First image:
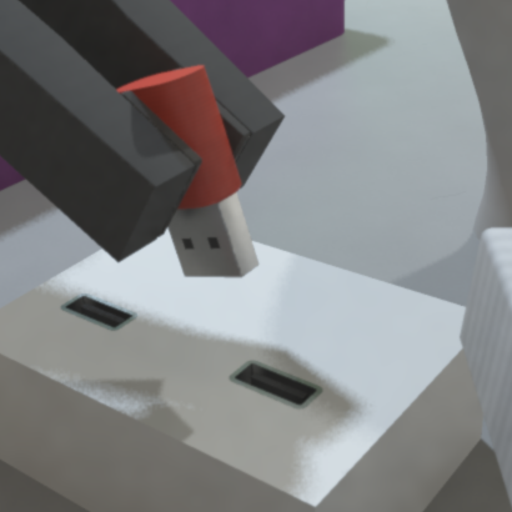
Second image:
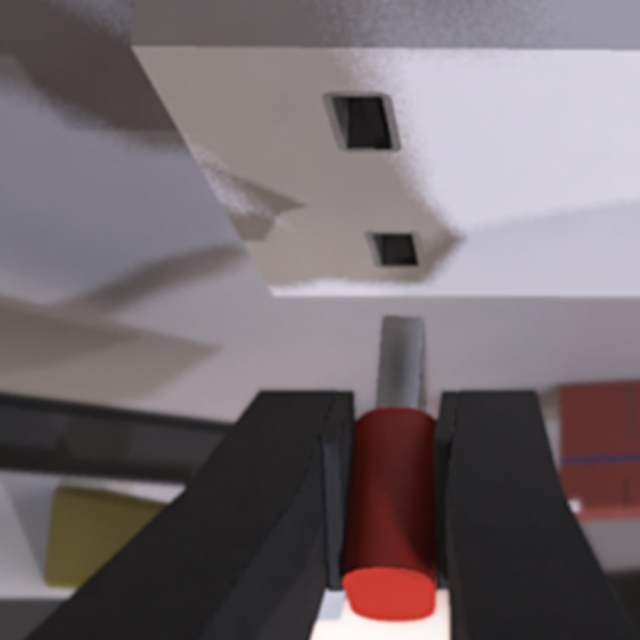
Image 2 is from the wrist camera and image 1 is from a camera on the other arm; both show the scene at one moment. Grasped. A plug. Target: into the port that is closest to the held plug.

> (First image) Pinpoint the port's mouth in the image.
[275, 383]

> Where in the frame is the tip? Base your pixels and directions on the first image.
[221, 271]

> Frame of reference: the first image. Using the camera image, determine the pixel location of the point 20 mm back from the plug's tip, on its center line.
[180, 146]

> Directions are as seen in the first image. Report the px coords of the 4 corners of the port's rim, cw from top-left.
[233, 378], [251, 362], [318, 389], [300, 406]

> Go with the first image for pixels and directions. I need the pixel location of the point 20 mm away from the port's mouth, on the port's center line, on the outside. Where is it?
[270, 268]

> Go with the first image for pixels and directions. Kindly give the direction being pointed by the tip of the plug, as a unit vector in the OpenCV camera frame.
[0.30, 0.91, 0.29]

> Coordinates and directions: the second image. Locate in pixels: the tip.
[406, 344]

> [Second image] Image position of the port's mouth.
[396, 250]

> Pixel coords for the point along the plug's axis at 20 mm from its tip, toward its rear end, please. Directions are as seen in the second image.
[396, 505]

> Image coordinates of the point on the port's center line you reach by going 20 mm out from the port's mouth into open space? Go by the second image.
[392, 410]

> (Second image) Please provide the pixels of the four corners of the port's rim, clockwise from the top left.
[371, 232], [412, 233], [419, 266], [381, 265]

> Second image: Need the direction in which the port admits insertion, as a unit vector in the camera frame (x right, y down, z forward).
[-0.01, -0.97, 0.23]

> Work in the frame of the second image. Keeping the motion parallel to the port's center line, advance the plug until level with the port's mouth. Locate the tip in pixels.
[408, 218]

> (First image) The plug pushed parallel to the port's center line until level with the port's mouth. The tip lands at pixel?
[226, 353]

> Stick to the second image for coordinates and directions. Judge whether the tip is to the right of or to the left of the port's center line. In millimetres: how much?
1.4 mm right

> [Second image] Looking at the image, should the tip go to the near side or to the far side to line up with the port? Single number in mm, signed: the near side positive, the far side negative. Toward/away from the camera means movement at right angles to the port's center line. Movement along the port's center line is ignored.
-11.1

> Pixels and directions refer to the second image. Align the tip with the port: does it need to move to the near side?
no

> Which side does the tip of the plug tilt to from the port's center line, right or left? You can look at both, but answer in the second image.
right

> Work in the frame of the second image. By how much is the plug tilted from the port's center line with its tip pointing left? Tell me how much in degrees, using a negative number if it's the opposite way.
-2

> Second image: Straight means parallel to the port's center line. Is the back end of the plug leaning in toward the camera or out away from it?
toward

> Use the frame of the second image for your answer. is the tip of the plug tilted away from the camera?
yes
